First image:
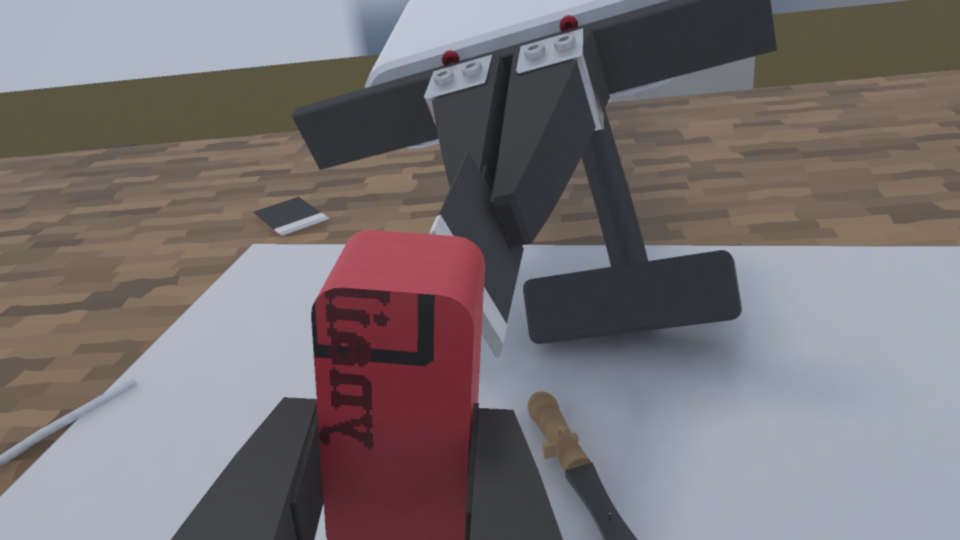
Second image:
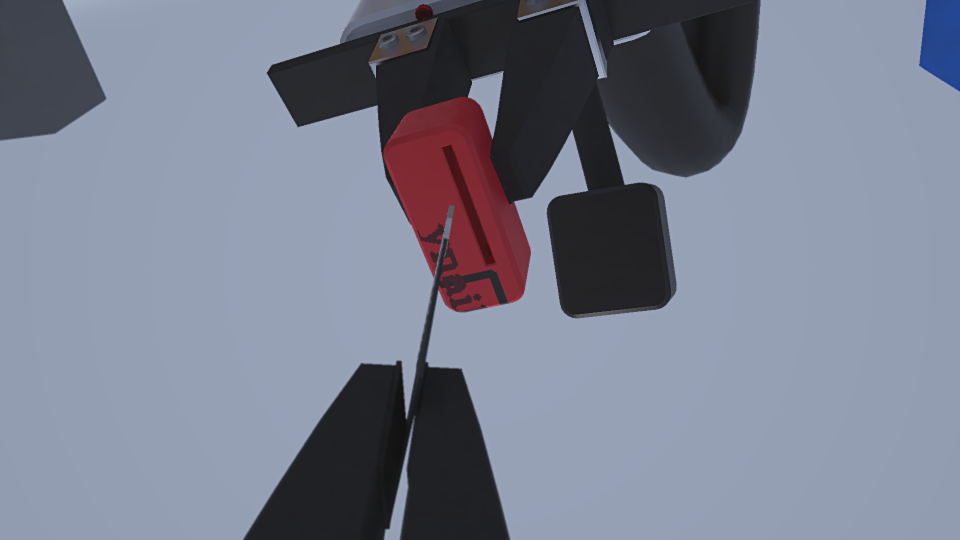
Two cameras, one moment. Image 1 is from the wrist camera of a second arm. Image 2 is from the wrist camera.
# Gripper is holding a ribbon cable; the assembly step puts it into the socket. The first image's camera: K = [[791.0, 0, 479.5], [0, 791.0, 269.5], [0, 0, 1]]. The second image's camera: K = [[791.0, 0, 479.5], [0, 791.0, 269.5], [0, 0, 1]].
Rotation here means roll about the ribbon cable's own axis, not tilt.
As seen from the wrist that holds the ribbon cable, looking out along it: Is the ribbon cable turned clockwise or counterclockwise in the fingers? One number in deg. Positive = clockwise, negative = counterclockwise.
11
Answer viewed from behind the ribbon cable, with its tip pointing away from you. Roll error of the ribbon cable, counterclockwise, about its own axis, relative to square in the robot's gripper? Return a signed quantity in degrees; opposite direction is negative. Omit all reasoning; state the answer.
-11
